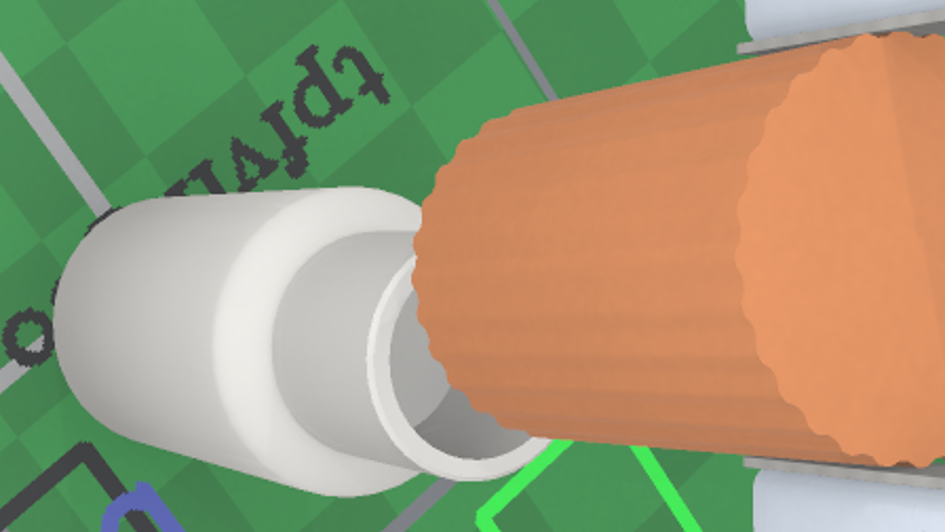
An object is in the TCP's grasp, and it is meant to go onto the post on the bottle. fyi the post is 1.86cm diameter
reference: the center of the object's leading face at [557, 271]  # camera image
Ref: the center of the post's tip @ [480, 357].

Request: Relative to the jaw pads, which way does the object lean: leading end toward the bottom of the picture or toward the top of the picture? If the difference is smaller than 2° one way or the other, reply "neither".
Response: neither

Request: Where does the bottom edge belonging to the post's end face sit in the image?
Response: [471, 482]

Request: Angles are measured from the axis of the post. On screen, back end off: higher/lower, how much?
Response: Higher, 3.1°

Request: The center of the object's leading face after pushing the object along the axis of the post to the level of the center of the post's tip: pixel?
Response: [476, 269]

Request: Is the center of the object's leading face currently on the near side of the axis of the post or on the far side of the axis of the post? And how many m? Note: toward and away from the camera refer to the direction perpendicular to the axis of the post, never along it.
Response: near side, 0.0009 m

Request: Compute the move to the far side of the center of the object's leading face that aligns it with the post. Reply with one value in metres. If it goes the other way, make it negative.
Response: +0.0009

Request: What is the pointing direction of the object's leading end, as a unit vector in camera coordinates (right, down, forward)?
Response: [-0.38, 0.00, 0.92]

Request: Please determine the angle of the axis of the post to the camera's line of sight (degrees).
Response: 31.6°

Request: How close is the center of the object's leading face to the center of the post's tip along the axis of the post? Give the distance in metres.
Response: 0.0104 m

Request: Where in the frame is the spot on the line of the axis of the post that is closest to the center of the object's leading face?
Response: [561, 366]

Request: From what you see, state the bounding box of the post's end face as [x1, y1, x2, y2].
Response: [369, 231, 586, 481]
